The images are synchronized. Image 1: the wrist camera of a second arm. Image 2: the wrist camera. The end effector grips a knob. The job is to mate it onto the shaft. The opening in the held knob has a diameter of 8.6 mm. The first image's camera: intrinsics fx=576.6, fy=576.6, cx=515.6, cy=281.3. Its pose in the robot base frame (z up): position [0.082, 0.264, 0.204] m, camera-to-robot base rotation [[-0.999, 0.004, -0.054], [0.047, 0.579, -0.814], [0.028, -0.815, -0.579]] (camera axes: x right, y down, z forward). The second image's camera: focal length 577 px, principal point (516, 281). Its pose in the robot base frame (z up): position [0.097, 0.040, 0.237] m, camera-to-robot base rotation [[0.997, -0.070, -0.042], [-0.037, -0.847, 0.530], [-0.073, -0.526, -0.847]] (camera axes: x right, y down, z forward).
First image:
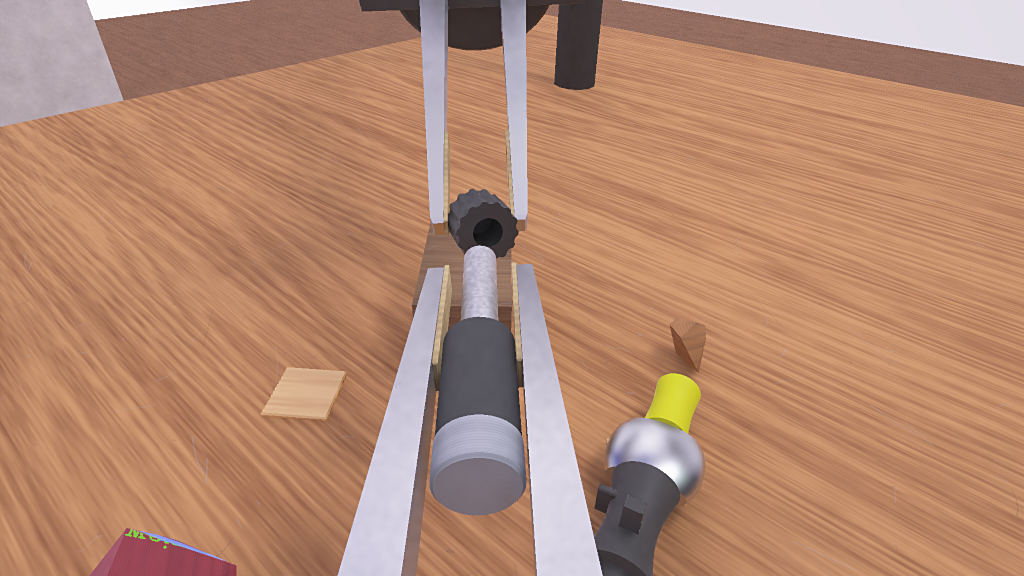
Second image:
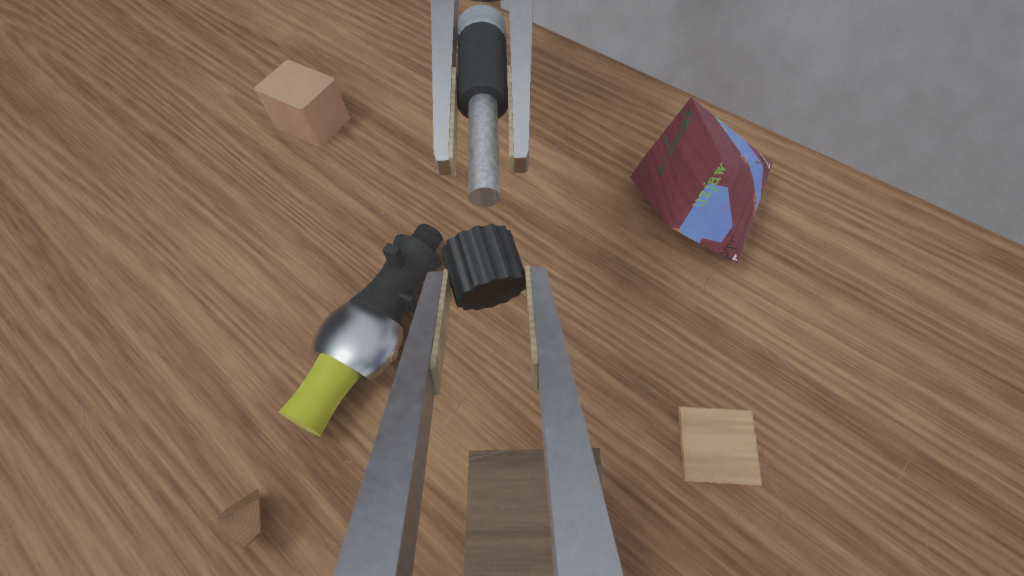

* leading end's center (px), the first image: (488, 232)
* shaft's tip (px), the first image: (480, 259)
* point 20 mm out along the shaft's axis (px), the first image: (480, 223)
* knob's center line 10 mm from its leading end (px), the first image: (479, 221)
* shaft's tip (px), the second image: (484, 197)
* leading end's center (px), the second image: (476, 243)
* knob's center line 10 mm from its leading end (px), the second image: (487, 278)
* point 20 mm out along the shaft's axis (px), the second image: (485, 262)
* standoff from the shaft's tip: 14.2 mm
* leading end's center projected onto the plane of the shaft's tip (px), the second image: (476, 198)
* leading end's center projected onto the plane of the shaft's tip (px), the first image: (488, 259)
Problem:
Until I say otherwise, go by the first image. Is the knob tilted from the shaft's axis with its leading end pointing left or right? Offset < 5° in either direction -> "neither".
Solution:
right
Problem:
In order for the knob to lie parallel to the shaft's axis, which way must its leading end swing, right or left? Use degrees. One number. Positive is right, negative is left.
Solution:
-15
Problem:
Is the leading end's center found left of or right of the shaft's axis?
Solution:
right
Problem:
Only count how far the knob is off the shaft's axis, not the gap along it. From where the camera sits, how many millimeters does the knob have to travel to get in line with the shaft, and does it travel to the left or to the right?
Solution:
2.2 mm, to the left
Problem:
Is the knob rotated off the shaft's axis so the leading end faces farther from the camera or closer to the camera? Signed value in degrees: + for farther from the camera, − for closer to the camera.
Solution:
-9
